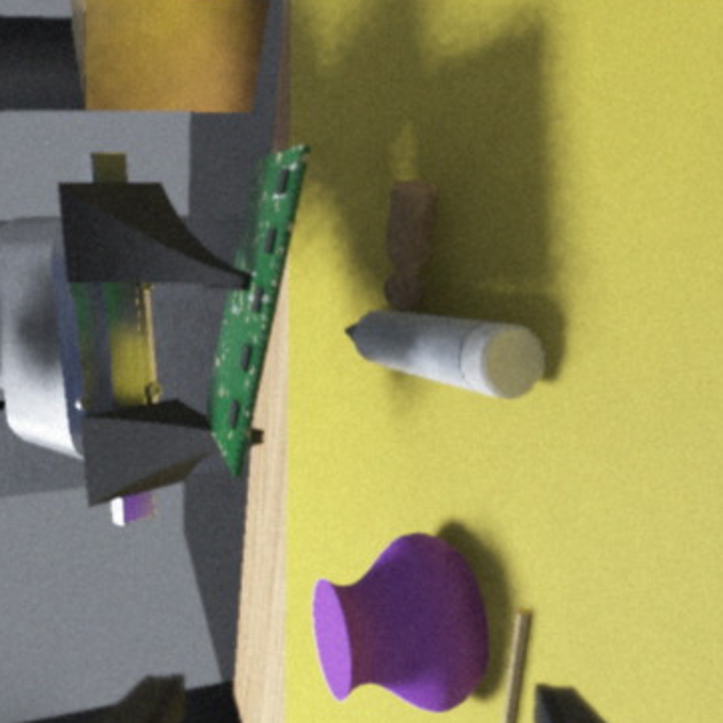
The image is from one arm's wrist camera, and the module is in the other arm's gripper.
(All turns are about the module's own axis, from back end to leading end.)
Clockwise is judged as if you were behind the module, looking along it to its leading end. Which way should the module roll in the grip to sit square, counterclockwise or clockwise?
clockwise

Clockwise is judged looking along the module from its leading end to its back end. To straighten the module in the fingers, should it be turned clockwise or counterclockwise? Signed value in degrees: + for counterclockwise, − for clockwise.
15

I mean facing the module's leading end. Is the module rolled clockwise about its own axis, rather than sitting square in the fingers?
yes
